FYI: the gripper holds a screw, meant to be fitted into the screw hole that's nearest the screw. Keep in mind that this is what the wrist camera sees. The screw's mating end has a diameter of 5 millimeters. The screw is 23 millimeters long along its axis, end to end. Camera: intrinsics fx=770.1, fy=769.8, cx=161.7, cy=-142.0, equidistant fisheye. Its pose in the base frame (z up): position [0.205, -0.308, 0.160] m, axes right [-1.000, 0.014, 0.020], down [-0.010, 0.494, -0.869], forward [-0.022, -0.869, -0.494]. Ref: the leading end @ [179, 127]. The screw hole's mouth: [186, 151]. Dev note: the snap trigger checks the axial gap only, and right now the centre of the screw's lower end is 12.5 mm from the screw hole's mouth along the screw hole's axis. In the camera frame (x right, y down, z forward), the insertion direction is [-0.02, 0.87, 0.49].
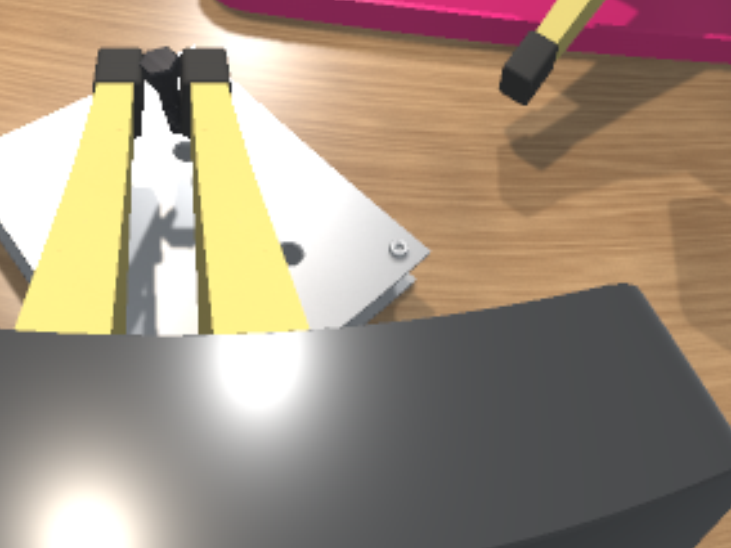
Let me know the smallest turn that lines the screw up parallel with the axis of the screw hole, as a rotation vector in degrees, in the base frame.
[1, -13, 0]
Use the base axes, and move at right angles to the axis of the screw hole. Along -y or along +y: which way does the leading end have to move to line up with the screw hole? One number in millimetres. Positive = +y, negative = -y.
-2.7
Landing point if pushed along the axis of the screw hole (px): [178, 159]
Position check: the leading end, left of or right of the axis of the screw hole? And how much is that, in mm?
1.8 mm left
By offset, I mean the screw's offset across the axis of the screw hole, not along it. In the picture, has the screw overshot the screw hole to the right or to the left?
It has overshot to the left.
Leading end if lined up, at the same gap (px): [188, 118]
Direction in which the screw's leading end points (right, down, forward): [0.21, 0.84, 0.51]
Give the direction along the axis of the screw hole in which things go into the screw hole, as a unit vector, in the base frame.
[0.00, 0.00, -1.00]
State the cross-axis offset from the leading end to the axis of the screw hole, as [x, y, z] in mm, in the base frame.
[-2.1, -2.7, 0.0]
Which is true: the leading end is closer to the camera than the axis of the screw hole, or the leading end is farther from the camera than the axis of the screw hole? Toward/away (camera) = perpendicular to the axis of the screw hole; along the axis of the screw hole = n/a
Closer
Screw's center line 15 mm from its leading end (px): [166, 85]
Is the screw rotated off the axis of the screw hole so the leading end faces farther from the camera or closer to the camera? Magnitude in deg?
3° farther
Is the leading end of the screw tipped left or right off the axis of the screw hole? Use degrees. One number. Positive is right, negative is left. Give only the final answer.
13
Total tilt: 13°
